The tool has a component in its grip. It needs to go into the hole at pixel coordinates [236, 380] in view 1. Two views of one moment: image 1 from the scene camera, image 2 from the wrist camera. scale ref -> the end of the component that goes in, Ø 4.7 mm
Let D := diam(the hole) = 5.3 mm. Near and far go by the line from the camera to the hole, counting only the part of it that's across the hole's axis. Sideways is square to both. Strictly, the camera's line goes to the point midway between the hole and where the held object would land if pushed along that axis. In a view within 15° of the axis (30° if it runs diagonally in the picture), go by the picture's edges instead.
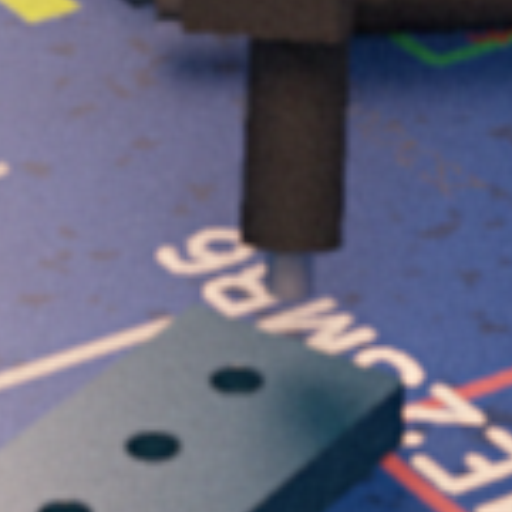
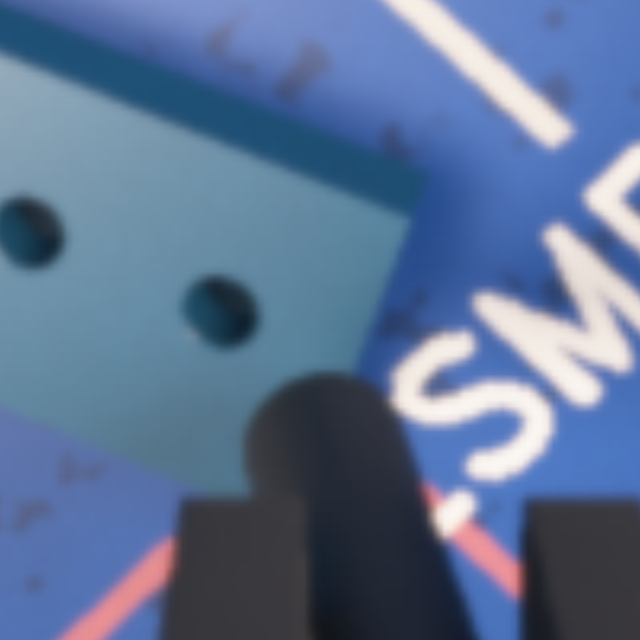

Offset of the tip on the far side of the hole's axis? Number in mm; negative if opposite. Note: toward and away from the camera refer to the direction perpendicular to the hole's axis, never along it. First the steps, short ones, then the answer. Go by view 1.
View 1: tip at (288, 295), hole at (236, 380)
View 2: tip at (313, 410), hole at (220, 313)
Let g be the gap along the axis, d the offset away from view 1's camera, and s the offset to the right in view 1
s ≈ 5.0 mm
In view 1 it looks 8.5 mm out along the axis: 0.84 g + 0.55 d = 8.5
In view 2 it looks 2.5 mm out along the axis: 0.51 g - 0.57 d + 0.65 s = 2.5
Solving: g = 5.8 mm, d = 6.5 mm
So: +6.5
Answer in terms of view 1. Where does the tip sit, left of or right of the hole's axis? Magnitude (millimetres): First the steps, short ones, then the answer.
Tip at (288, 295), hole at (236, 380)
Gap along the axis ≈ 5.9 mm
Pushed straight in, it lands at (287, 345)
Its miss has a component of 50.6 px right
Scale that way ≈ 10.21 px/mm
Offset = 50.6 / 10.21 = 5.0 mm
So: right, 5.0 mm
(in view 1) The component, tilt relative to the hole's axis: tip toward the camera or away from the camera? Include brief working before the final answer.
If it were straight, the component would be seen about 58° from end-on
It's seen about 78° from end-on
Its back end leans 78 - 58 = 20° away from the camera, so its tip points toward the camera
So: toward
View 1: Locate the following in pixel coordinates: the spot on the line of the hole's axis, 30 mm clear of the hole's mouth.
(237, 113)
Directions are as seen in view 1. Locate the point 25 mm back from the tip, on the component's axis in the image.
(299, 45)
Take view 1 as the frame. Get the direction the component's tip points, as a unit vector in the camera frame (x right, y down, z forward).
[-0.01, 0.98, 0.19]
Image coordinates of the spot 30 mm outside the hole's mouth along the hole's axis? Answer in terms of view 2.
(85, 562)
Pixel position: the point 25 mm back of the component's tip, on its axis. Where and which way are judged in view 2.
(376, 620)
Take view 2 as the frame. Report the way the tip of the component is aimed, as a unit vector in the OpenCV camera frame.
[-0.11, -0.20, 0.97]
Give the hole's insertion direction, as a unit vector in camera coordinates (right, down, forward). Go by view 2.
[0.23, -0.25, 0.94]
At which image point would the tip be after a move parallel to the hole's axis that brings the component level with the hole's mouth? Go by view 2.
(331, 366)
